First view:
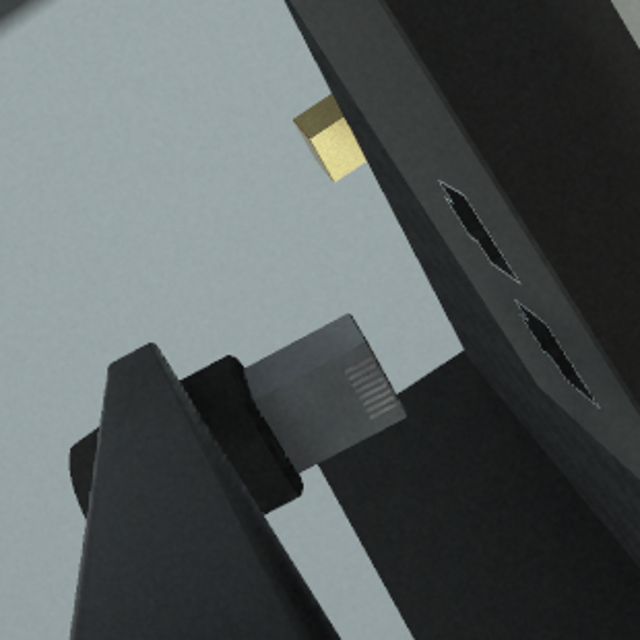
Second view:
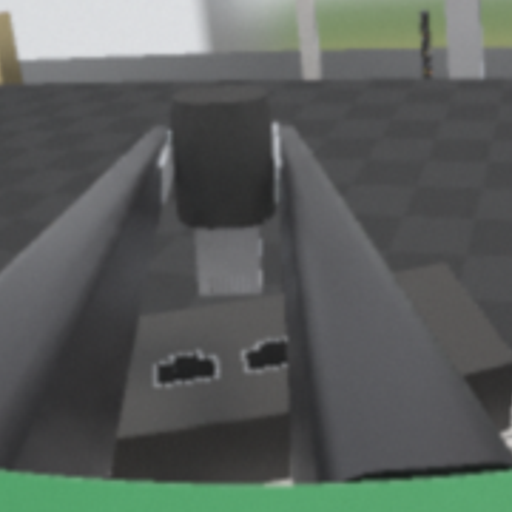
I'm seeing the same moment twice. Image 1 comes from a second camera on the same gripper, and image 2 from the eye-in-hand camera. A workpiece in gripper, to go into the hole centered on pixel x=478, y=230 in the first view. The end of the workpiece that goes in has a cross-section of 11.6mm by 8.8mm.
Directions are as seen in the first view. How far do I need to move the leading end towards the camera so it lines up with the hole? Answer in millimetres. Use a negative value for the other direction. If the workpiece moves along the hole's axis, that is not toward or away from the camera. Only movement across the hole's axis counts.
3
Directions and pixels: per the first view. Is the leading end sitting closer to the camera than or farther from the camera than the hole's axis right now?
Farther
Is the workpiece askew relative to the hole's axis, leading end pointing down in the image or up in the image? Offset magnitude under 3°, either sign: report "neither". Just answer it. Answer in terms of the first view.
Down
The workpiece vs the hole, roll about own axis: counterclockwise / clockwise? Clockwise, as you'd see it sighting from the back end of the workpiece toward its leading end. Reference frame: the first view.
Clockwise
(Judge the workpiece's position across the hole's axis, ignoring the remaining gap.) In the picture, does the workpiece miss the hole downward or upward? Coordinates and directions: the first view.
It misses downward in the picture.
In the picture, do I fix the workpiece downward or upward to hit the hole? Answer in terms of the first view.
Fix it upward in the picture.
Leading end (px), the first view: (378, 363)
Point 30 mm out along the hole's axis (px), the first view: (268, 369)
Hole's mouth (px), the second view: (275, 356)
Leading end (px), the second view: (231, 287)
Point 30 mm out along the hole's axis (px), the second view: (258, 227)
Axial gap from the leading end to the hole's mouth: 19 mm
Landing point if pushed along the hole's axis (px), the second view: (243, 363)
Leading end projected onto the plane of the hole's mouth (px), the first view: (509, 277)
